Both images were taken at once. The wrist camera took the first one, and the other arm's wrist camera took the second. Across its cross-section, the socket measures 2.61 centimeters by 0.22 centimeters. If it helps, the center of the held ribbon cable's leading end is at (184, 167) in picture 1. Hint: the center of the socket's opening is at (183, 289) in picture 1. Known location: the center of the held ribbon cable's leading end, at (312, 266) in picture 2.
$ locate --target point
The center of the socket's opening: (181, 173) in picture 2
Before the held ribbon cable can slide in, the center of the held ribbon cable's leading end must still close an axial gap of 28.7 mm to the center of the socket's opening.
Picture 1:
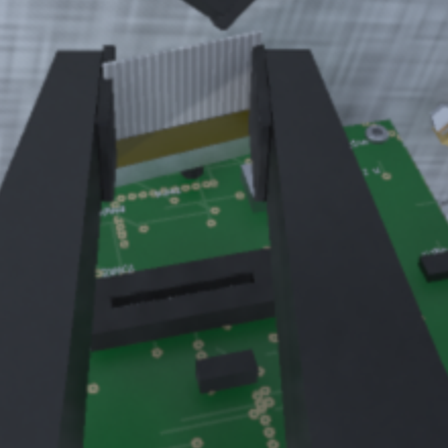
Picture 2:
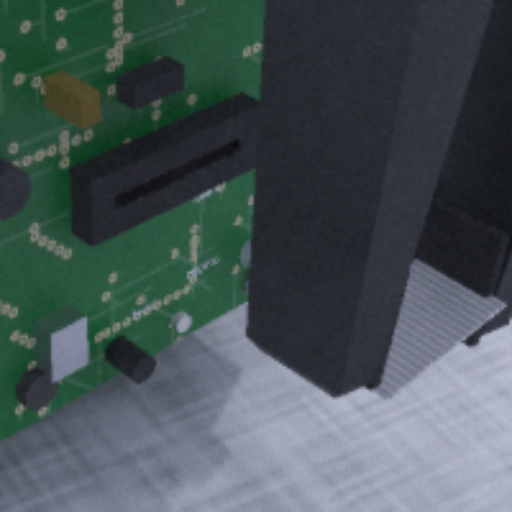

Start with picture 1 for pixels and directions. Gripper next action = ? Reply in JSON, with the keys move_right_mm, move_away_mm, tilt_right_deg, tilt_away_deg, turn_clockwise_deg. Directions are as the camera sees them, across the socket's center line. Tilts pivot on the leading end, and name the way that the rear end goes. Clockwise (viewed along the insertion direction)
{"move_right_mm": -0.2, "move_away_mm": -2.0, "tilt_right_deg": 0, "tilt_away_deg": -1, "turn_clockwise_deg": 6}
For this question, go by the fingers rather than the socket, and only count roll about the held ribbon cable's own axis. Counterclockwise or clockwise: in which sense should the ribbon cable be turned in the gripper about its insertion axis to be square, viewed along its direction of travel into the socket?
Clockwise
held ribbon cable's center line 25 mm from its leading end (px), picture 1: (184, 47)
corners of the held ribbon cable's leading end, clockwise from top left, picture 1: (111, 183), (253, 148), (255, 152), (113, 187)
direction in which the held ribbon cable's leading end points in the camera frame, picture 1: [0.00, 0.81, 0.59]
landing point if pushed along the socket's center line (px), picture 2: (177, 184)
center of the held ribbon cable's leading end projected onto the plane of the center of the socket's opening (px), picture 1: (184, 280)
